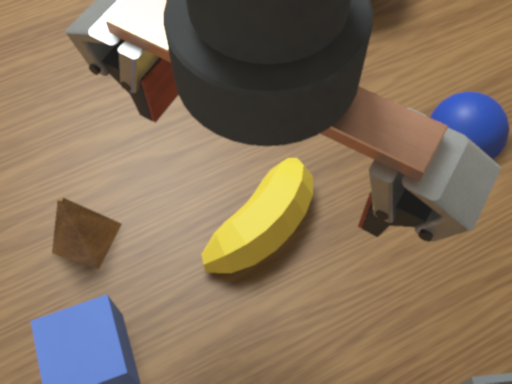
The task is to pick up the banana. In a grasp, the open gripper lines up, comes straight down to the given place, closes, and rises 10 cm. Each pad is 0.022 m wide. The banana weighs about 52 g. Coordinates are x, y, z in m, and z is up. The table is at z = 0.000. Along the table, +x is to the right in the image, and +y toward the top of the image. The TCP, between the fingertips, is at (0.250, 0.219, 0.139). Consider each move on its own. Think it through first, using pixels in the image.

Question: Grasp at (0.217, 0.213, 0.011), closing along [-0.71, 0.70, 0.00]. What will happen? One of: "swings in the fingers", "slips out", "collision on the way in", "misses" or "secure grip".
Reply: Open fingertips: (157, 227) and (263, 329)
Their height above the table: 0.011 m
Way in: clear.
The fingers overlap it by 0.009 m from their tips.
They meet a corner or a slope.
That's too steep for friction to hold.
Answer: slips out

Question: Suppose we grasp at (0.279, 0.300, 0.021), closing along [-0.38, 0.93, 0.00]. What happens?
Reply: Open fingertips: (280, 91) and (339, 200)
Their height above the table: 0.021 m
Way in: clear.
The fingers overlap it by 0.003 m from their tips.
They only catch its edge, so the first finger pushes it aside.
Answer: A finger catches its edge, and pushes it aside.

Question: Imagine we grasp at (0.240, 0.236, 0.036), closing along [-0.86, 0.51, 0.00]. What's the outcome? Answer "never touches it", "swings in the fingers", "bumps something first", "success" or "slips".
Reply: Open fingertips: (181, 188) and (317, 262)
Their height above the table: 0.036 m
Way in: clear.
Between the pads: nothing. They close 0.006 m short of it.
Answer: never touches it

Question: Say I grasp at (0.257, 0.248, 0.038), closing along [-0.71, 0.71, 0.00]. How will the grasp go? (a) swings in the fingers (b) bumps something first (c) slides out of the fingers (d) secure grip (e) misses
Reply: Open fingertips: (221, 155) and (334, 254)
Their height above the table: 0.038 m
Way in: clear.
Between the pads: nothing. They close 0.008 m short of it.
Answer: e

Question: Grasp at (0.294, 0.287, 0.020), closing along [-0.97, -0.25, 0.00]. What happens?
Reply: Open fingertips: (263, 176) and (399, 144)
Their height above the table: 0.020 m
Way in: a finger hits the banana at (267, 184).
Answer: A finger hits the banana on the way in.
